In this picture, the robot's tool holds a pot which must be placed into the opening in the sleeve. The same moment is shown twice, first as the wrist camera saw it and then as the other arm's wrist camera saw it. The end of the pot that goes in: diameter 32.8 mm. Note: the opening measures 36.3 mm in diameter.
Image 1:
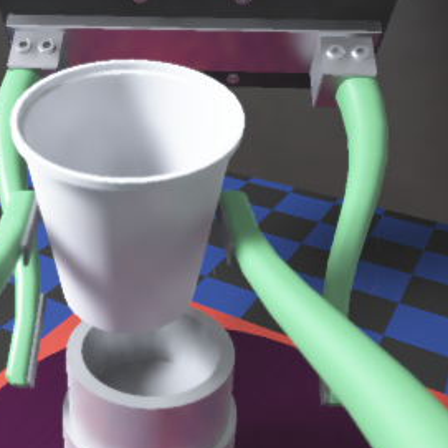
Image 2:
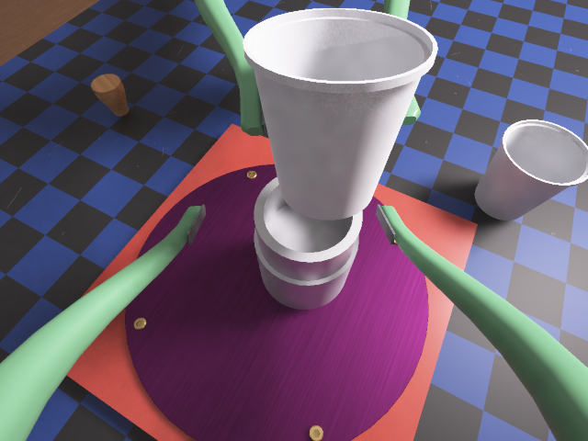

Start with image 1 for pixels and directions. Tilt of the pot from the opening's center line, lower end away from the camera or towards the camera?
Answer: away
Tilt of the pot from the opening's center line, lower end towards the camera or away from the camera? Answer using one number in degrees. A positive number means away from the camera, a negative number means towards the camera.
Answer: 12
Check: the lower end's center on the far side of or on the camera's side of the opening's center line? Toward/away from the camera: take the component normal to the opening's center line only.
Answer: far side
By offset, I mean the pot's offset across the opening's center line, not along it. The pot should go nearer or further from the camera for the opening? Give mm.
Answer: Nearer, 1.4 mm.
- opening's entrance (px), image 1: (150, 347)
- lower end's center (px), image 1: (129, 282)
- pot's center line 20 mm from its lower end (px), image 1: (128, 221)
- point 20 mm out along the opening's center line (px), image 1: (151, 283)
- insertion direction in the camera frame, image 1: [0.00, 0.88, 0.47]
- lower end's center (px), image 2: (326, 185)
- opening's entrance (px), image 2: (308, 211)
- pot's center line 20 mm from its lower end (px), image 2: (330, 137)
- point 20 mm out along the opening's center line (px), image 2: (310, 182)
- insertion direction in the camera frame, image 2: [0.00, 0.50, 0.87]
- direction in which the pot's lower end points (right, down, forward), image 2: [0.01, 0.67, 0.75]
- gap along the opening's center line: 19.3 mm
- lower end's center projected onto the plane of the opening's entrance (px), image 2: (322, 213)
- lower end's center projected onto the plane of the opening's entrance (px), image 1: (129, 344)
